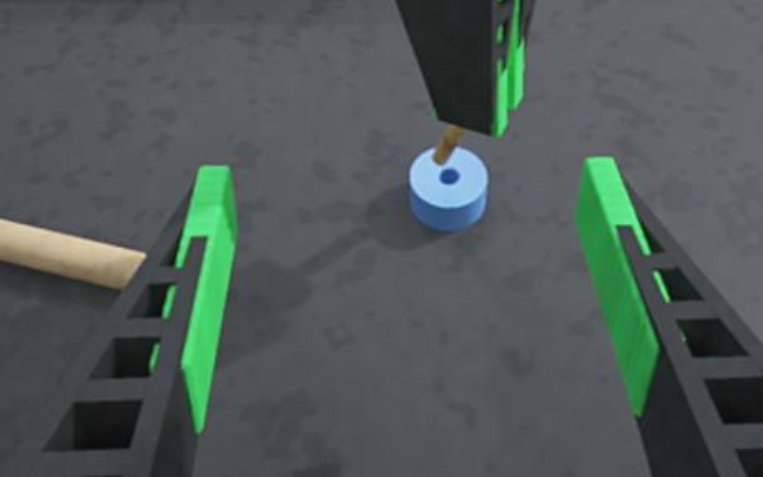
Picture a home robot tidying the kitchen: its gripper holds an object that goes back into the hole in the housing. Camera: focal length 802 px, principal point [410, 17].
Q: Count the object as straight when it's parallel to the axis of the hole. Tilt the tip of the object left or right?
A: Right
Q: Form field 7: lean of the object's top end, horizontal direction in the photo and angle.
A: Right, 18°
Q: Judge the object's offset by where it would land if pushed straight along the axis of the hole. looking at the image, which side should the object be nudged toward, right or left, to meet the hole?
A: right
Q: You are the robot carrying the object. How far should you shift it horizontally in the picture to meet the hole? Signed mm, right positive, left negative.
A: +2 mm
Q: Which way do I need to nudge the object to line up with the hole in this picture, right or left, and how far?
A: Right, 2 mm
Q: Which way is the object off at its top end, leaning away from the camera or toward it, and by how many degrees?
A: Toward the camera, 7°
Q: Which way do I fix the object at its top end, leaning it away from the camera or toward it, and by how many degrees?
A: Away from the camera, 7°
